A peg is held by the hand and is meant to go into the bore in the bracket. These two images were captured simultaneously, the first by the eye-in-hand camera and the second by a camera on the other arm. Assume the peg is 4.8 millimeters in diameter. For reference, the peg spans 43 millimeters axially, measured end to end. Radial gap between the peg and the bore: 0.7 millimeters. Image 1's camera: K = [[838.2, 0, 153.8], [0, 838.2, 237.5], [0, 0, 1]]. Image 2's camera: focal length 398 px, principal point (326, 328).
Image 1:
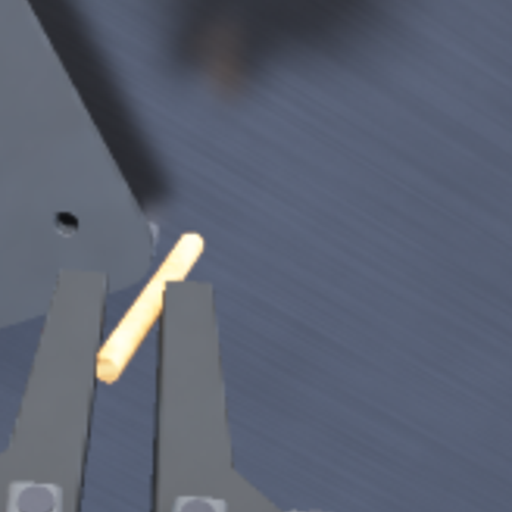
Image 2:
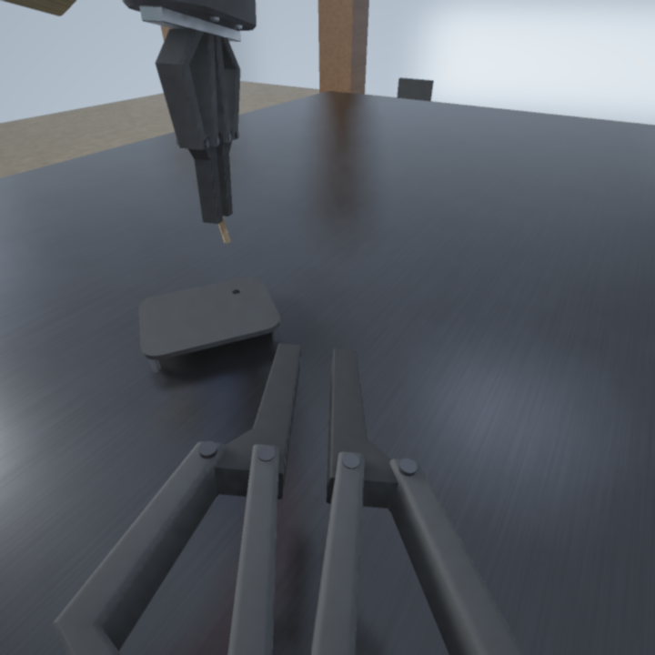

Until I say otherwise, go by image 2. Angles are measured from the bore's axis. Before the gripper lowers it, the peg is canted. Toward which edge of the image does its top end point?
Left
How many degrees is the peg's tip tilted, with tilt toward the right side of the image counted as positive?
6°
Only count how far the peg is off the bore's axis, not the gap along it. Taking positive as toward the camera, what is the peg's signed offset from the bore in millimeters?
-35.4 mm
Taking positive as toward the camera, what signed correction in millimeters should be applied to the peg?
+35.4 mm
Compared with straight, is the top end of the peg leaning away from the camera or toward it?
Toward
